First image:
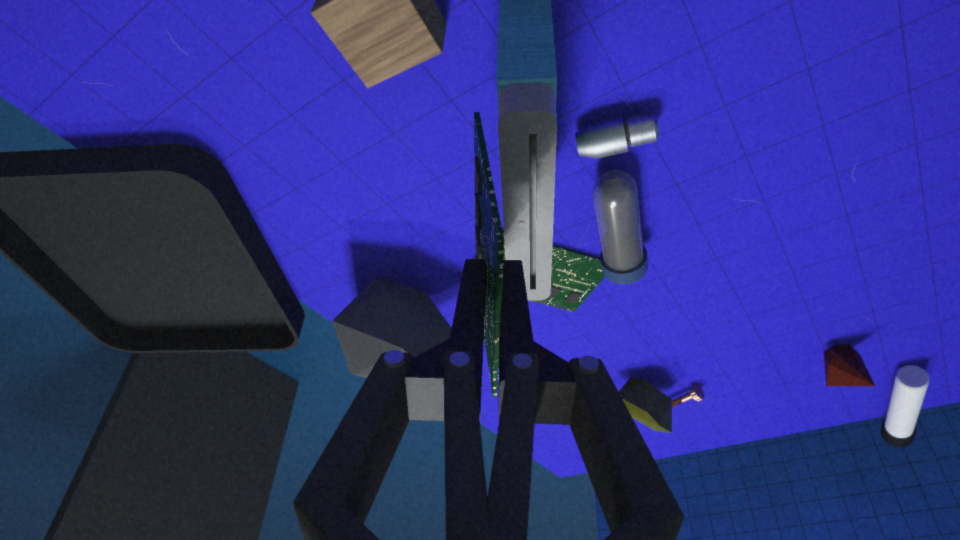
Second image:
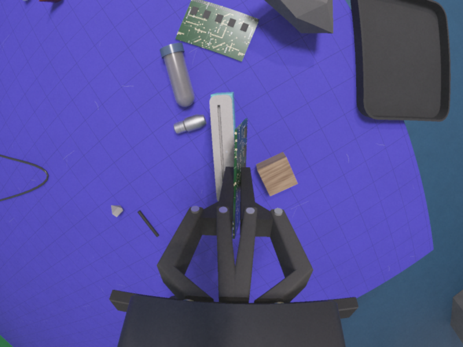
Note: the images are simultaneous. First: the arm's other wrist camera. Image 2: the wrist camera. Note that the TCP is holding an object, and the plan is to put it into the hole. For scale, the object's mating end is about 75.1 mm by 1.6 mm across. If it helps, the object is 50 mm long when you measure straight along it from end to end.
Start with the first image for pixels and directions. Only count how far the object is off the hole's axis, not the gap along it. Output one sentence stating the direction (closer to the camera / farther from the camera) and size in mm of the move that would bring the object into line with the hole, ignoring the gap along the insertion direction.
Move it 10 mm farther from the camera.
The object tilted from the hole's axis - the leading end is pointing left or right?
left
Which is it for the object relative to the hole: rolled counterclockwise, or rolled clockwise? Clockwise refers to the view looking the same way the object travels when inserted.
clockwise
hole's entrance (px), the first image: [532, 222]
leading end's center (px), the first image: [477, 207]
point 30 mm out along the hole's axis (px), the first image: [534, 291]
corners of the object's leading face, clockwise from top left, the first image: [473, 116], [479, 116], [479, 276], [475, 276]
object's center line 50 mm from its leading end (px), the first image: [497, 332]
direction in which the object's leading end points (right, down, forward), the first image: [-0.11, -0.76, 0.63]
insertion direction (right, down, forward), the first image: [0.04, -0.78, 0.63]
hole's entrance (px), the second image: [221, 151]
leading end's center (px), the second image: [245, 164]
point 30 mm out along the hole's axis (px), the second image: [218, 162]
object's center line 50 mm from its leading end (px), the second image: [234, 189]
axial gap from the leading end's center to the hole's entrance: 3 mm
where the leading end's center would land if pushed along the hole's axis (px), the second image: [245, 163]
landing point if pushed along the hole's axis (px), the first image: [477, 201]
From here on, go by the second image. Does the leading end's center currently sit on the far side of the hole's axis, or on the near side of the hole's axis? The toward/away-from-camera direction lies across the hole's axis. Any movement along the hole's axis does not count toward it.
far side
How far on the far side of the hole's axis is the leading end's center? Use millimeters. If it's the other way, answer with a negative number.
+8
